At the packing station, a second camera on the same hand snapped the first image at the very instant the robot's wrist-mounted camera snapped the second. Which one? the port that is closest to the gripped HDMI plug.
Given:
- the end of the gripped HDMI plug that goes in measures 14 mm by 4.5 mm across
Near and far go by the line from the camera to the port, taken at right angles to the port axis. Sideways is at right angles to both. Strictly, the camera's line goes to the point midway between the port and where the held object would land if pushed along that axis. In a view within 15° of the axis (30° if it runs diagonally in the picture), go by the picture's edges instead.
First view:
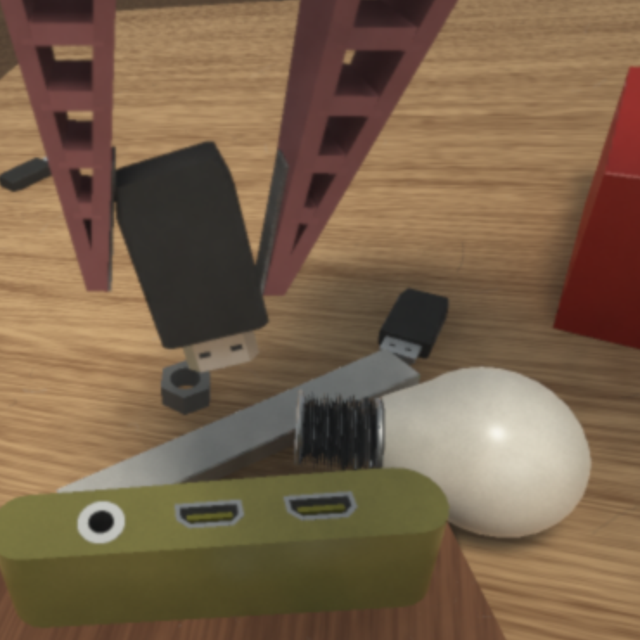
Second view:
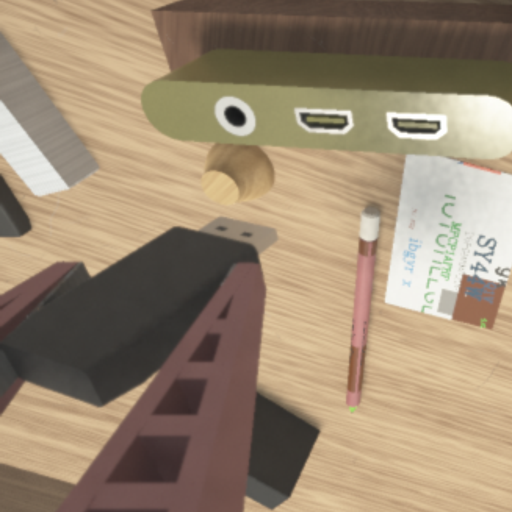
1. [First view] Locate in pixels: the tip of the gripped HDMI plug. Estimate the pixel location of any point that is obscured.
(224, 360)
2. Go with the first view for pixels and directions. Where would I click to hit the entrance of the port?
(209, 514)
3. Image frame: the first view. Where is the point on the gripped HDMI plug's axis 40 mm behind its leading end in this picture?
(170, 184)
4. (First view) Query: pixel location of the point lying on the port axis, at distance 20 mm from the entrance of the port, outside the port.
(206, 460)
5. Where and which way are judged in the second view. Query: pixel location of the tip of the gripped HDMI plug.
(250, 230)
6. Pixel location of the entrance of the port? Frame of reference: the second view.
(324, 121)
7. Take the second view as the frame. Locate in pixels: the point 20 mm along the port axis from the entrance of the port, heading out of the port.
(294, 151)
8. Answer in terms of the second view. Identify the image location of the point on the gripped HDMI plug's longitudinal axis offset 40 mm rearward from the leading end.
(75, 357)
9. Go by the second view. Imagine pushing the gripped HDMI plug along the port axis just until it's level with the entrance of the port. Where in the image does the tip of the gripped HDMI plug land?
(340, 130)
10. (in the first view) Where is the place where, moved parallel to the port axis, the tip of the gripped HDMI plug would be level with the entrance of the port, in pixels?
(228, 522)
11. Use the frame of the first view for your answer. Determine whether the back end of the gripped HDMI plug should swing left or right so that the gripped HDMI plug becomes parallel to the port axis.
Right
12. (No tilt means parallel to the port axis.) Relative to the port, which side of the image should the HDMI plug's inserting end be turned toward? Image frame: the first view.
Left
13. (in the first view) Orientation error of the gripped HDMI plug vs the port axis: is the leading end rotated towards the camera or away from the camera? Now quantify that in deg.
Towards, 0.9°
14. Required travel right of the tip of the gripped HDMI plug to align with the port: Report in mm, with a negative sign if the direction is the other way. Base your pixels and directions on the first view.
-4.4
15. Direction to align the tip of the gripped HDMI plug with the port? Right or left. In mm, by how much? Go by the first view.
Left, 4.4 mm
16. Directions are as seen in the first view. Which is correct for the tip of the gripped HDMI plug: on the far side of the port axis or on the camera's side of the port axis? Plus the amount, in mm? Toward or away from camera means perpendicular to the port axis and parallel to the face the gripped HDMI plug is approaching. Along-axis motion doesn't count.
Camera's side, 2.1 mm
